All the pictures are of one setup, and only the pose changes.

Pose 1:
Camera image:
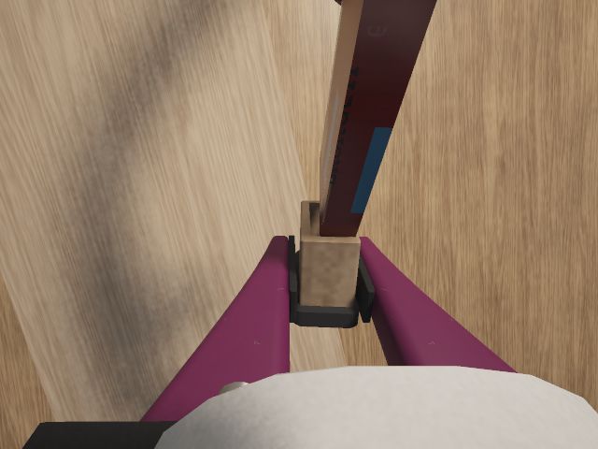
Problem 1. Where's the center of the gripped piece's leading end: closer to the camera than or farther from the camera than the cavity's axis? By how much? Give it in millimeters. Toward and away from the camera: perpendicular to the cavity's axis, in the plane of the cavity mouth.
closer, 2.3 mm
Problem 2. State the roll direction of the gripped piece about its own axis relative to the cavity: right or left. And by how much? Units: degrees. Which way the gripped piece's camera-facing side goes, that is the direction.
0°
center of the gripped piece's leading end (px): (335, 195)
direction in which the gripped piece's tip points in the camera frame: [-0.04, 0.61, 0.79]

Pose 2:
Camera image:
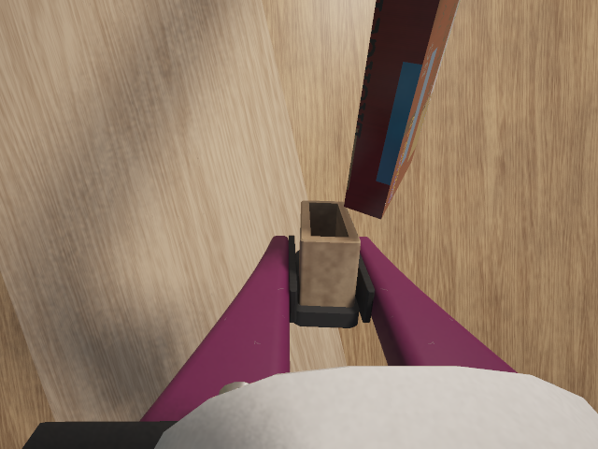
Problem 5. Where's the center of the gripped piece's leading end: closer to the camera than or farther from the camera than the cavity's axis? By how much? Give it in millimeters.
closer, 5.2 mm
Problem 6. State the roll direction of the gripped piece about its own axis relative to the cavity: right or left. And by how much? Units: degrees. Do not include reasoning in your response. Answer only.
left, 27°
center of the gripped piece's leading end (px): (380, 182)
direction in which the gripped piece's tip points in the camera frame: [-0.01, 0.74, 0.67]

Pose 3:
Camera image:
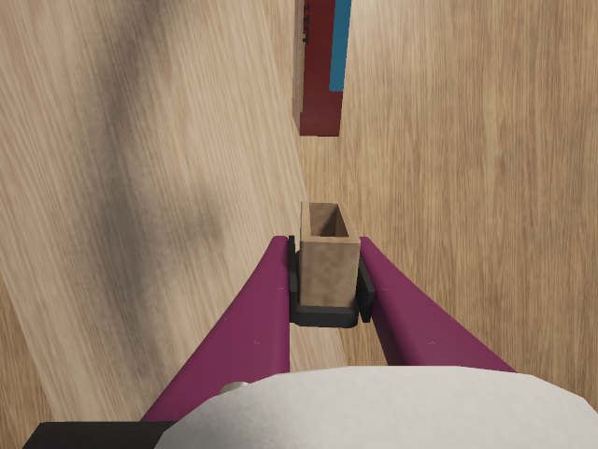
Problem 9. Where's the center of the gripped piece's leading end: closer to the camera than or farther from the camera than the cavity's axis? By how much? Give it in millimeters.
closer, 1.1 mm
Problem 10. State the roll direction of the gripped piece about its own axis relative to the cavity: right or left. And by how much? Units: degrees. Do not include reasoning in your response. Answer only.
right, 6°
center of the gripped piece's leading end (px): (312, 124)
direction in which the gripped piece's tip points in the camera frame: [-0.03, 0.89, 0.46]

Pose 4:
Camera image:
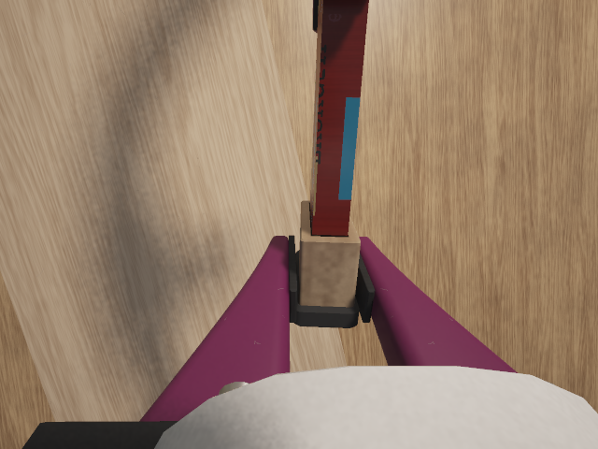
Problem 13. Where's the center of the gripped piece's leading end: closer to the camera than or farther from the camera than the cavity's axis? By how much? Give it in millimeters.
0.0 mm
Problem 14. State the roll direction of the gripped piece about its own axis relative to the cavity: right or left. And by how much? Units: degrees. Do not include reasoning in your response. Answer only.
0°
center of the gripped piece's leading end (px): (326, 216)
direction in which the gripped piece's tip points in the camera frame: [-0.02, 0.94, 0.35]

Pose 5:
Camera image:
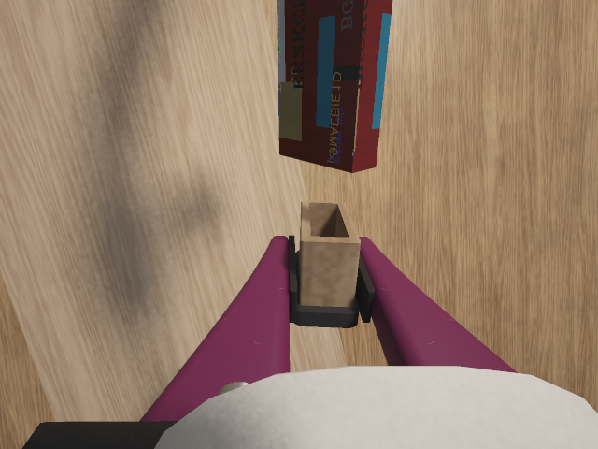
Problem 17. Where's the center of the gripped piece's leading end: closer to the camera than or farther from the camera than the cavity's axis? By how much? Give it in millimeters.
closer, 1.1 mm
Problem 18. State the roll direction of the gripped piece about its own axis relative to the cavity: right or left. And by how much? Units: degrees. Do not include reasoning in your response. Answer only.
right, 41°
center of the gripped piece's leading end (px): (323, 160)
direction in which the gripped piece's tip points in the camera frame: [0.00, 0.92, 0.39]

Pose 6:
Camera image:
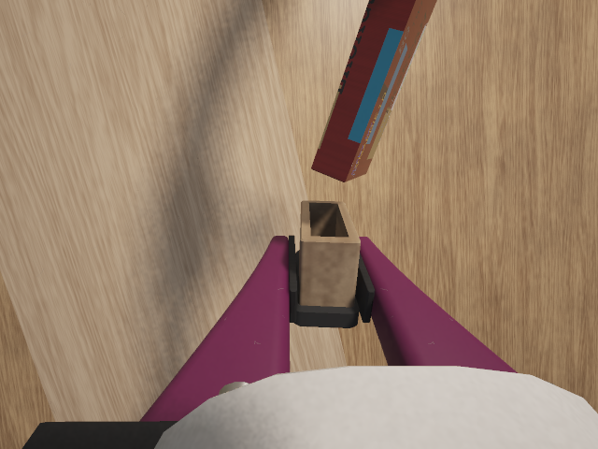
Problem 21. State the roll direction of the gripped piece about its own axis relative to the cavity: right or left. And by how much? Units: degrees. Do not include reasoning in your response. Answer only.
left, 22°
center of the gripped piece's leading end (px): (341, 172)
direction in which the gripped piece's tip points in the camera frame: [-0.31, 0.89, 0.33]

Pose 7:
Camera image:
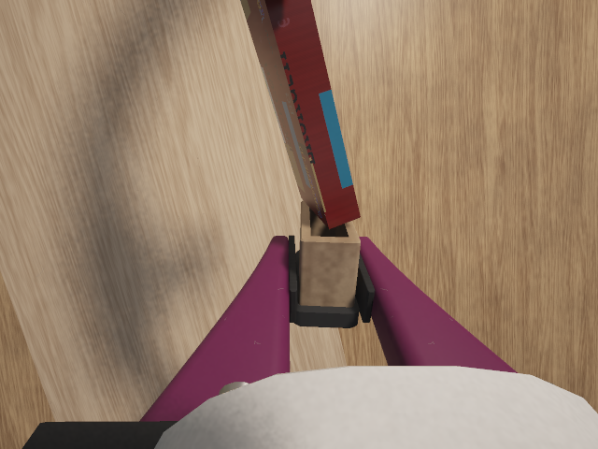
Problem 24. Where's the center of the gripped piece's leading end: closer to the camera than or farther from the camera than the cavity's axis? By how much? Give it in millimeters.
farther, 3.6 mm
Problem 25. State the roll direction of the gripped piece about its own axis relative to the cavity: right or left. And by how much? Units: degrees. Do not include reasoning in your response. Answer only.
right, 15°
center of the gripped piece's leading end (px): (327, 206)
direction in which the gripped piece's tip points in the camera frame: [0.29, 0.87, 0.41]

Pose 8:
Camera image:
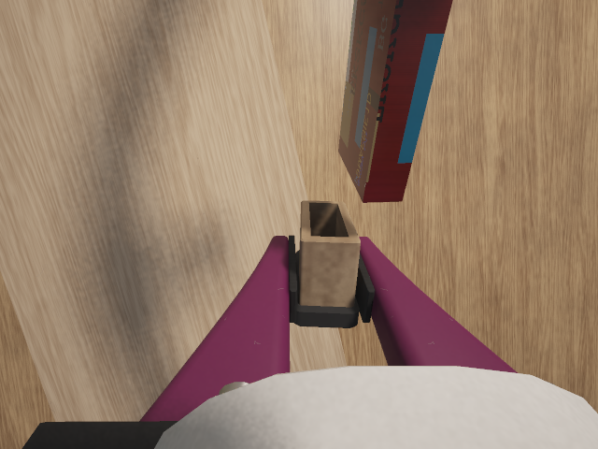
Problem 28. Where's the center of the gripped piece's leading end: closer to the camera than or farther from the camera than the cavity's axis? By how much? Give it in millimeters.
closer, 5.4 mm
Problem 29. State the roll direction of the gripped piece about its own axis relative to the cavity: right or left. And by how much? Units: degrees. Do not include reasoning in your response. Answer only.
right, 6°
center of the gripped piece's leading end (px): (365, 173)
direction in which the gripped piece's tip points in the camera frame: [-0.01, 0.81, 0.58]
